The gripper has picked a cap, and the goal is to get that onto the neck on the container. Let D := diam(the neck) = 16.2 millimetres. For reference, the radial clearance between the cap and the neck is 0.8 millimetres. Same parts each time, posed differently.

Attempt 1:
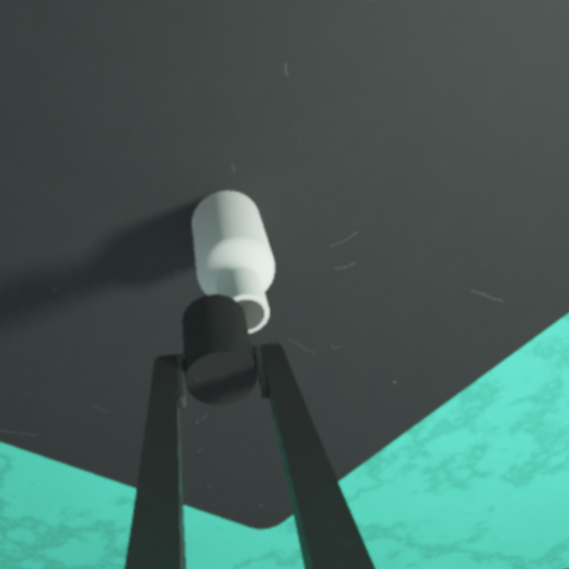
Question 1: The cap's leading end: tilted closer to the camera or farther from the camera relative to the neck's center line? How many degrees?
0.7° farther

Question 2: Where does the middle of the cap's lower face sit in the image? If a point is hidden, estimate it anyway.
[213, 320]

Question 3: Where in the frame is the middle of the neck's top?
[244, 315]

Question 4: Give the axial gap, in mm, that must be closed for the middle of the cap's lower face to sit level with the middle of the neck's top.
0.3 mm

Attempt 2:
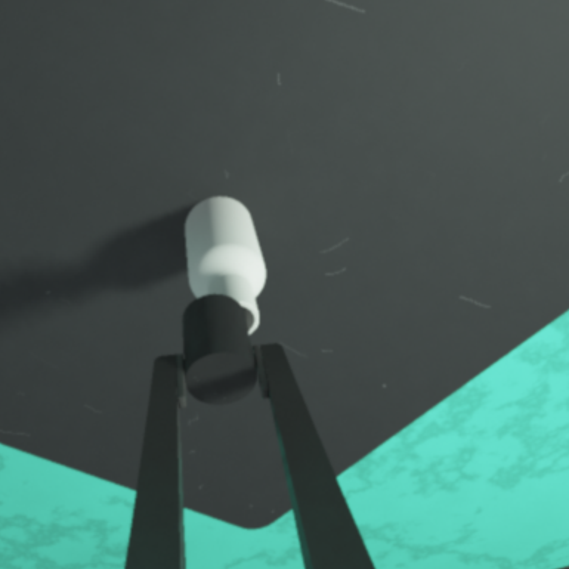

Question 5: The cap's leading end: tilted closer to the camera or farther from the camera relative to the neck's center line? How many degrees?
0.0°

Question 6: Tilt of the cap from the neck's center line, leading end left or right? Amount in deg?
0.1° right

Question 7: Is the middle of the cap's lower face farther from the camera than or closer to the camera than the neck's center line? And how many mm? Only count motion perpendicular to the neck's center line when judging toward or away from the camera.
3.5 mm closer

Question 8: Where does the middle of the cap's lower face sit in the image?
[213, 319]

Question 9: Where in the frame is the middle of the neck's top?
[235, 321]

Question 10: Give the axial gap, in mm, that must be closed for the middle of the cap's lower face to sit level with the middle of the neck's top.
1.6 mm

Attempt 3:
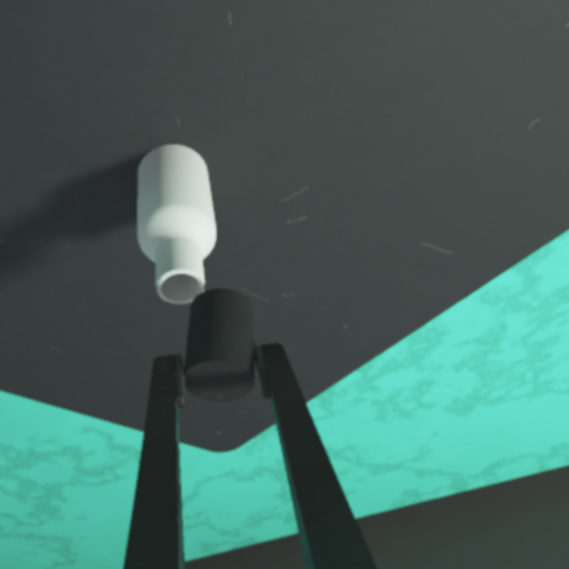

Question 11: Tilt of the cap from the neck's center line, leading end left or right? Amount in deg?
7.9° right

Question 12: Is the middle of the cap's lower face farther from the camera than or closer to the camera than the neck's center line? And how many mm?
1.9 mm farther

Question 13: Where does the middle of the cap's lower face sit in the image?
[222, 310]

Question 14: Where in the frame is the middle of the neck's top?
[180, 287]

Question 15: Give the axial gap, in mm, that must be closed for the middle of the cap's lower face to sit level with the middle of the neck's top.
10.1 mm

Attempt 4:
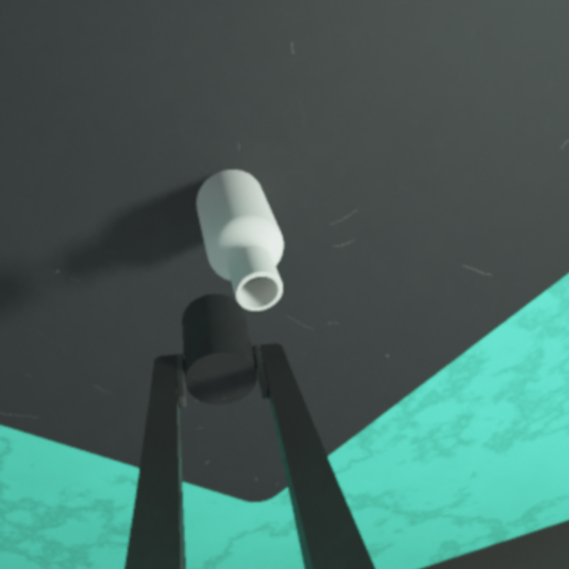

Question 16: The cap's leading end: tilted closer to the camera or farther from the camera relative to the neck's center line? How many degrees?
2.6° farther

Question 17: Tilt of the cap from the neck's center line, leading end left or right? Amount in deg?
2.4° right

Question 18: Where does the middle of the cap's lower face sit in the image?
[213, 319]

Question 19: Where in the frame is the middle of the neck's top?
[259, 292]

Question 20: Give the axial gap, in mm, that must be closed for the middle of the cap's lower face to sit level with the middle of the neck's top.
7.5 mm

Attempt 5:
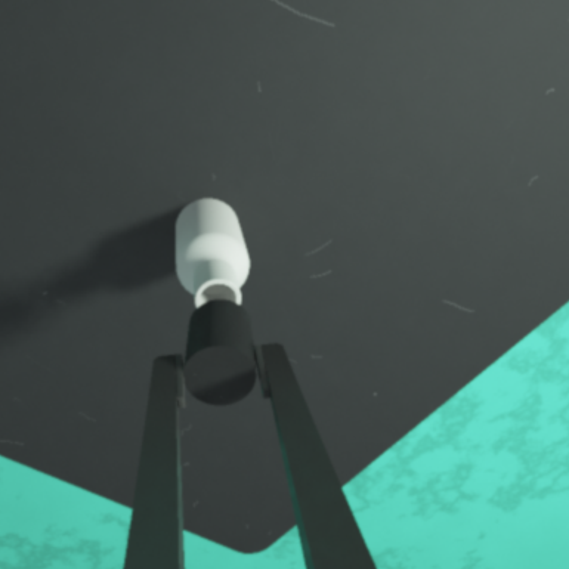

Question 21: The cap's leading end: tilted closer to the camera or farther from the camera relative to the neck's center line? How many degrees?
2.6° farther

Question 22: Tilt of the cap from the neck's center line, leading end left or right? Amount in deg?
4.6° right

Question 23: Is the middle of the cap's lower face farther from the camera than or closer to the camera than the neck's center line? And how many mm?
2.1 mm farther

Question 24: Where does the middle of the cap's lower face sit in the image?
[220, 326]

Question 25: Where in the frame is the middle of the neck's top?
[217, 300]

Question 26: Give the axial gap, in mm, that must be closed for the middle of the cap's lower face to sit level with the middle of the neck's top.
13.9 mm

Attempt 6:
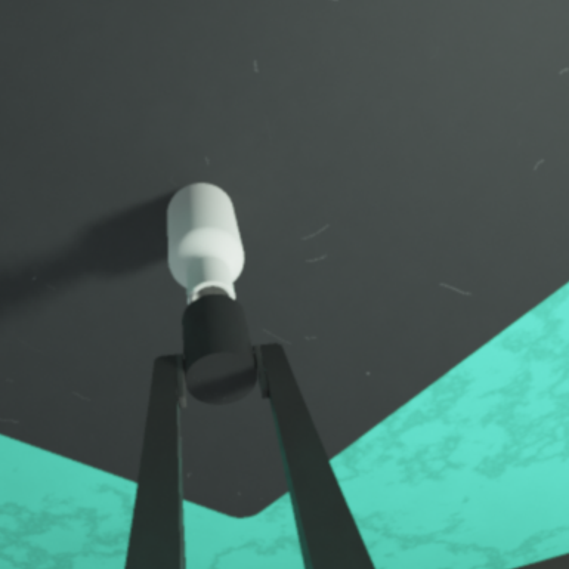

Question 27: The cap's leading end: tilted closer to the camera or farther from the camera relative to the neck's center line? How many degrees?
0.0°

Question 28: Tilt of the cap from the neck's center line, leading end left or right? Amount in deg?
0.0°

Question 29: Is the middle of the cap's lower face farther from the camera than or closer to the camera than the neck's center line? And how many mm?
0.0 mm

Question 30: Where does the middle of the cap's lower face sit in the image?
[213, 319]

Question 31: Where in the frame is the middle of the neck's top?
[211, 301]

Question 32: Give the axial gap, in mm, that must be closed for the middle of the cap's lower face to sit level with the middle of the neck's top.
9.9 mm

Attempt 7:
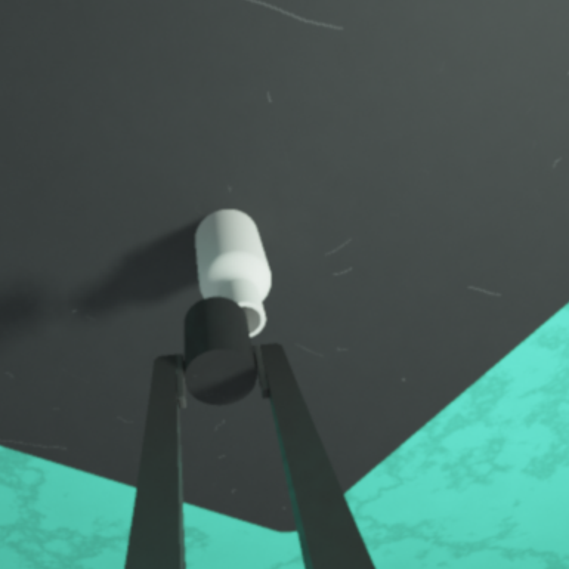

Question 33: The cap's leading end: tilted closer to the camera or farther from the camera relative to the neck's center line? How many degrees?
2.1° farther

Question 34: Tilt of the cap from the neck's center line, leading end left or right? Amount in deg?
0.9° right

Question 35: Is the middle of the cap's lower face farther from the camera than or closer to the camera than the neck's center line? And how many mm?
10.5 mm closer

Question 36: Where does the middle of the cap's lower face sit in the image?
[215, 323]

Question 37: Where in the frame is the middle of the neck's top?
[242, 321]

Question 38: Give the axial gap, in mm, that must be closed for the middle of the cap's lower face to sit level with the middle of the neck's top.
12.7 mm

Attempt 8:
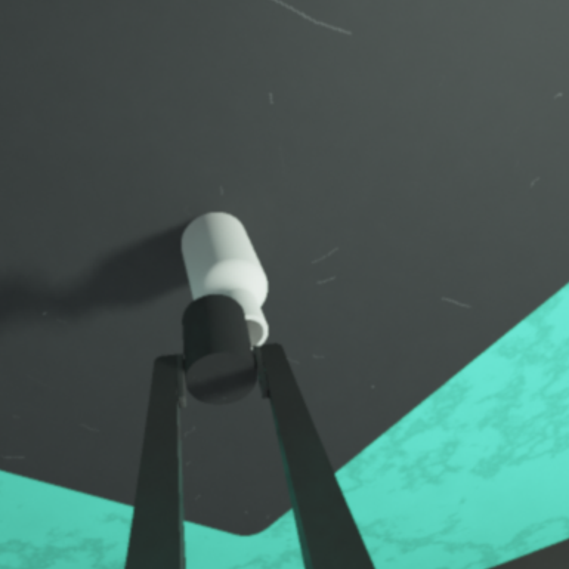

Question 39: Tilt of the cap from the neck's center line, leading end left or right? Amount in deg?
5.0° right

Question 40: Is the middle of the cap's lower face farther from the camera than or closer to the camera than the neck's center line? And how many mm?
11.3 mm closer

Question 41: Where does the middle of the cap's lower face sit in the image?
[213, 319]

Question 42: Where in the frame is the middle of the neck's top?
[245, 334]

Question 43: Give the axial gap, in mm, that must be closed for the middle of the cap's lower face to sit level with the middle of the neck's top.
1.0 mm
